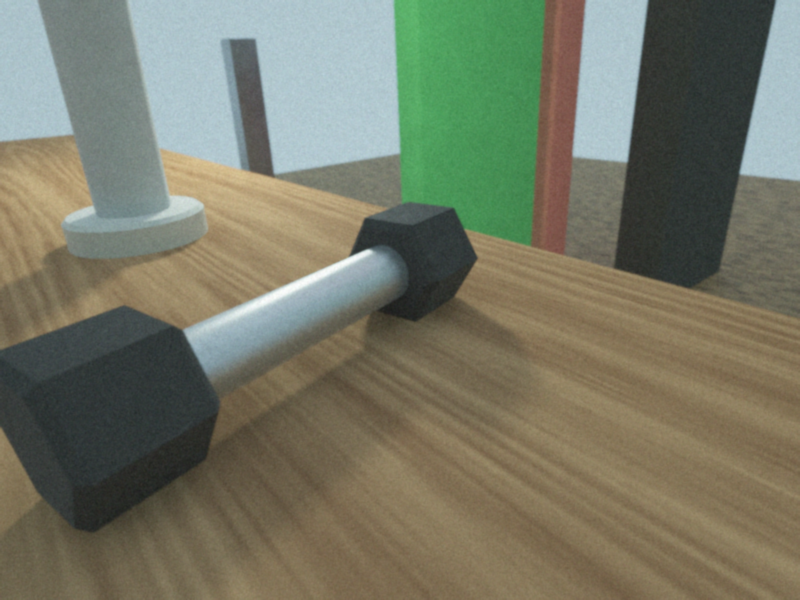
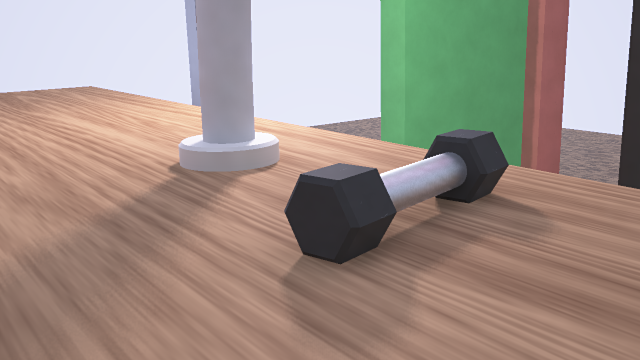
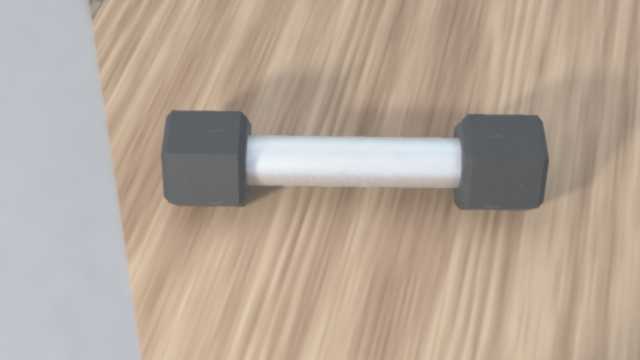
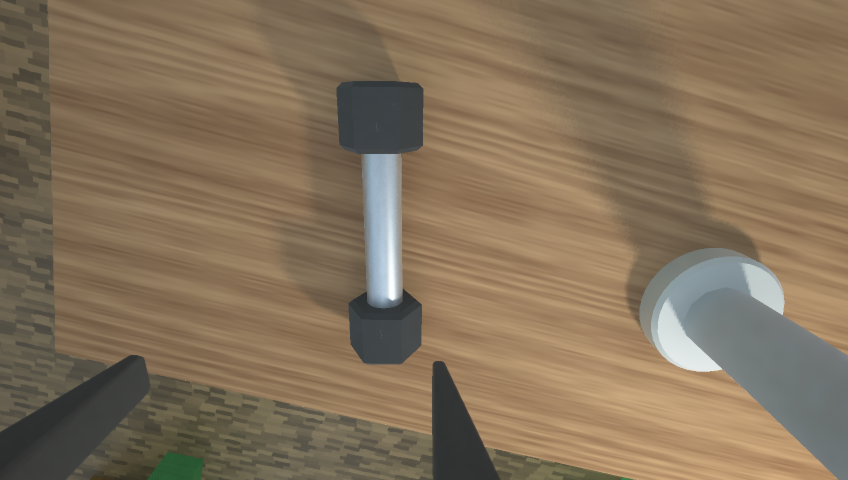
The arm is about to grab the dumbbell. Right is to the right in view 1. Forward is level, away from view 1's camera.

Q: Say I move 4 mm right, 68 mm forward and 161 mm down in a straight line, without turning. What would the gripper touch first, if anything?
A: The dumbbell
